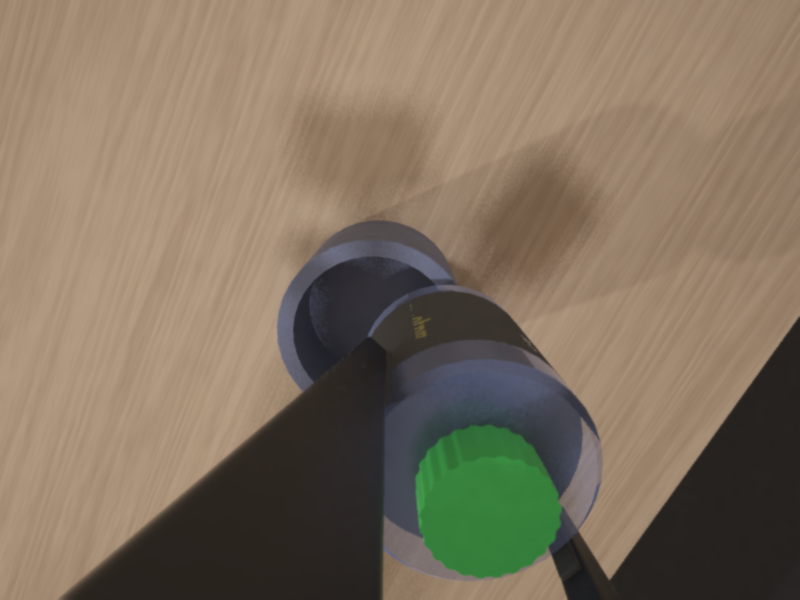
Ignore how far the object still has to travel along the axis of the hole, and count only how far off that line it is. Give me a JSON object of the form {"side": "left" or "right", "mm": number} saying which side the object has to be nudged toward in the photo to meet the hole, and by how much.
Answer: {"side": "left", "mm": 25.2}

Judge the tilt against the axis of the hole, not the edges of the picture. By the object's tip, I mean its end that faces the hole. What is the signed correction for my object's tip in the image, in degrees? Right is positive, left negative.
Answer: 2°

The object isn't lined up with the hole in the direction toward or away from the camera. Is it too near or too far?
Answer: Too far
